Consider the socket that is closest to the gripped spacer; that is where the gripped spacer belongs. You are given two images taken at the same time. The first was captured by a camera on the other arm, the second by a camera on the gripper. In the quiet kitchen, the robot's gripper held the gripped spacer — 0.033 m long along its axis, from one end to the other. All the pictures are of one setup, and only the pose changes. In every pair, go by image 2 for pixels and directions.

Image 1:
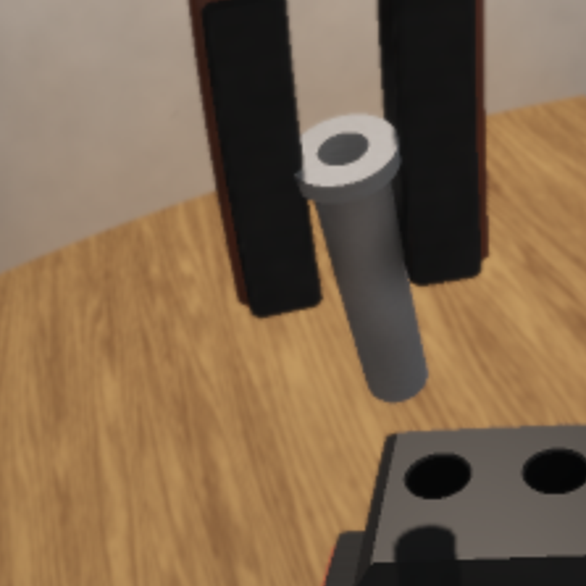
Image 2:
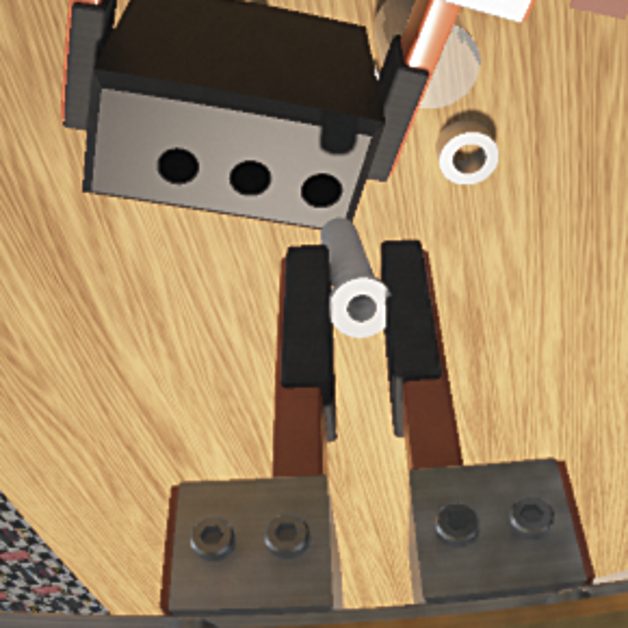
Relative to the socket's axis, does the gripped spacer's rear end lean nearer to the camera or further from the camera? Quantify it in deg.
18° nearer

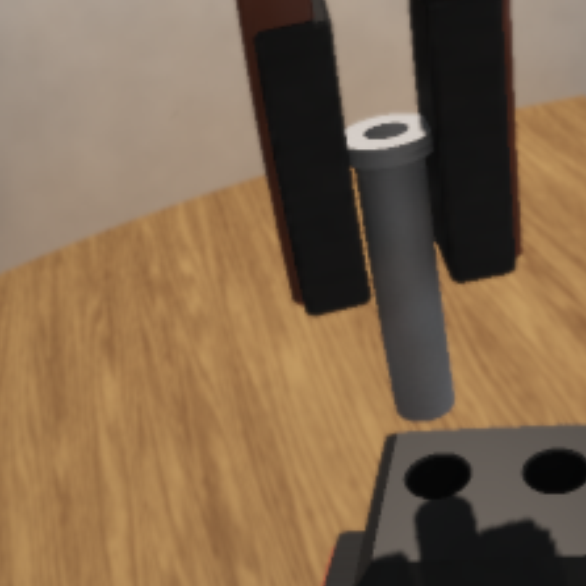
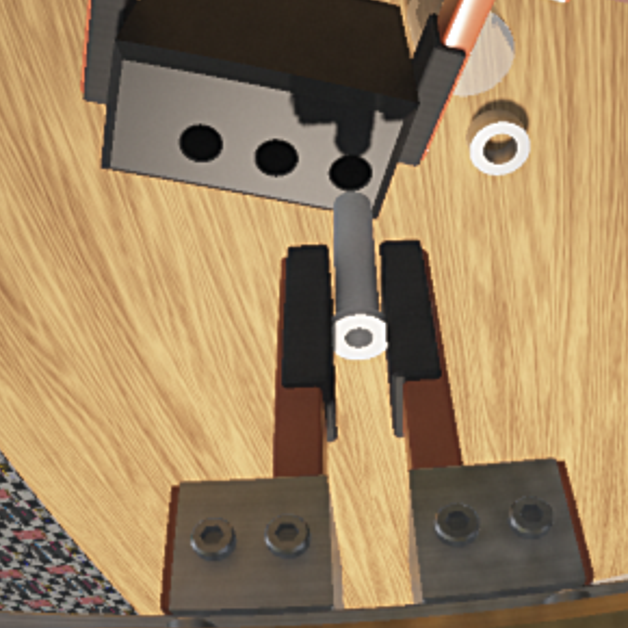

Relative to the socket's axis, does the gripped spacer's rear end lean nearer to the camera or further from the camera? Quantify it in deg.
0°

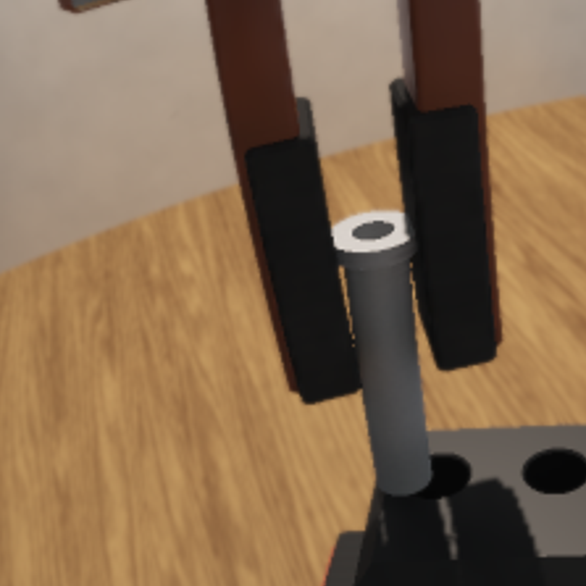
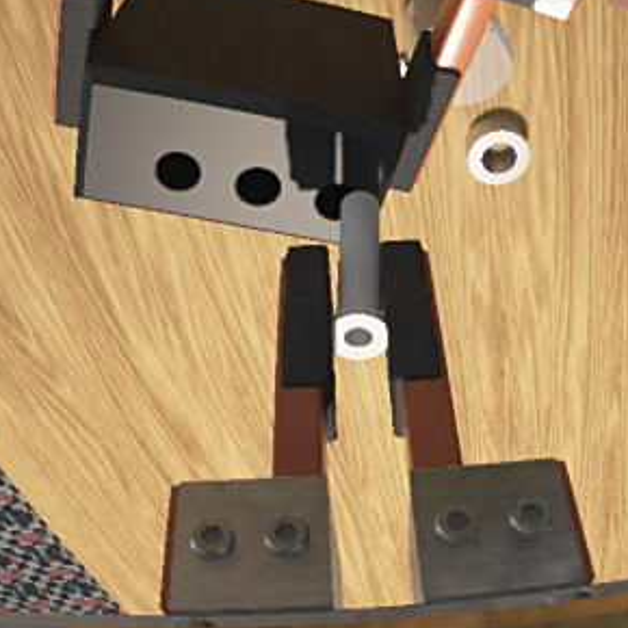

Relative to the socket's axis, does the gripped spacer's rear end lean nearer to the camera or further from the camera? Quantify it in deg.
0°

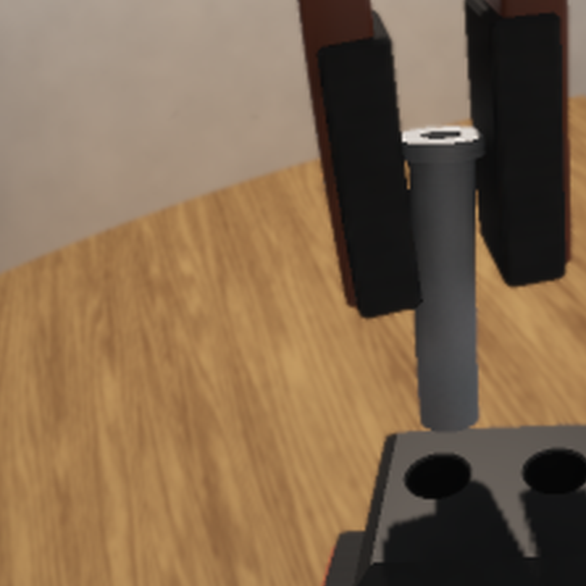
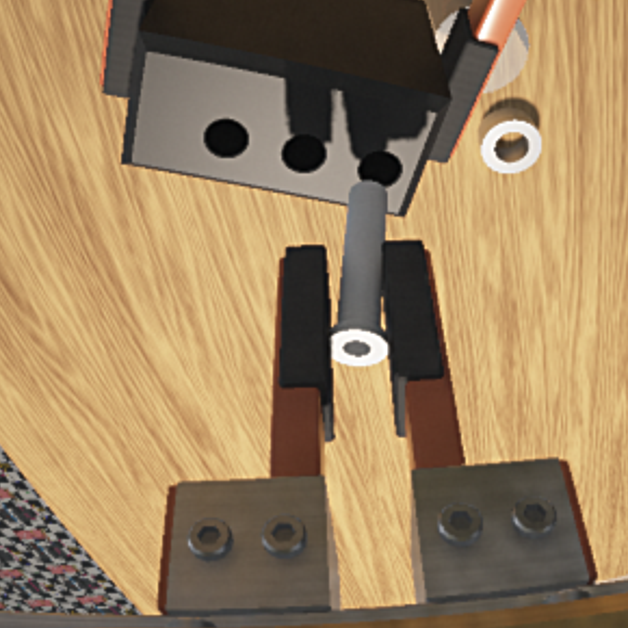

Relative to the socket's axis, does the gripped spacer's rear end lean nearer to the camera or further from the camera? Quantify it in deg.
9° further
